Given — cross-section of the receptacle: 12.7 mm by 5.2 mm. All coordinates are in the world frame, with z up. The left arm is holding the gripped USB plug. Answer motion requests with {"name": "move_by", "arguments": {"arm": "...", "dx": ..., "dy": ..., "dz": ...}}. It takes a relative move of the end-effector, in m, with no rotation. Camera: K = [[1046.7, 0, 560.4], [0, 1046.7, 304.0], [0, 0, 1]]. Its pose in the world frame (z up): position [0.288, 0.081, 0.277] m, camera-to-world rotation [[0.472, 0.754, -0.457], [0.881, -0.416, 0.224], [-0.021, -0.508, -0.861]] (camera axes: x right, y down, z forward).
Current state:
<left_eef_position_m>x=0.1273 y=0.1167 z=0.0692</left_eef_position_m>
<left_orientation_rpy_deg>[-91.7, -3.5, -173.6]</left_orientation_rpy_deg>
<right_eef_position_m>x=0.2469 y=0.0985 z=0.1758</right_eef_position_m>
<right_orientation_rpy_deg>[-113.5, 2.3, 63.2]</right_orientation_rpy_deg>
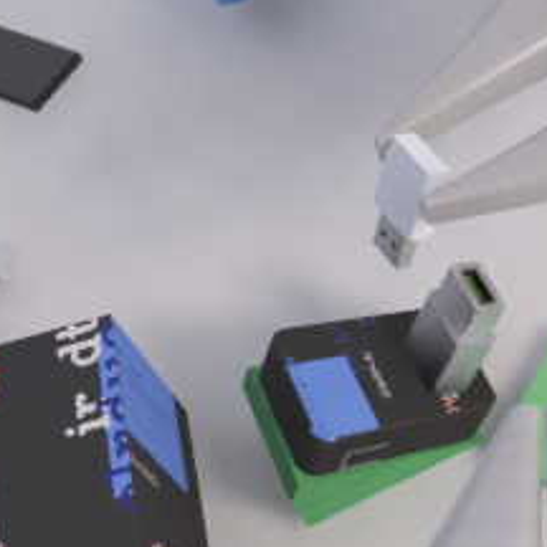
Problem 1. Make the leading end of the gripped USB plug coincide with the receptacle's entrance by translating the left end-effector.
{"name": "move_by", "arguments": {"arm": "left", "dx": 0.0077, "dy": 0.0199, "dz": -0.0206}}

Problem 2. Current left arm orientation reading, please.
[-91.7, -3.5, -173.6]
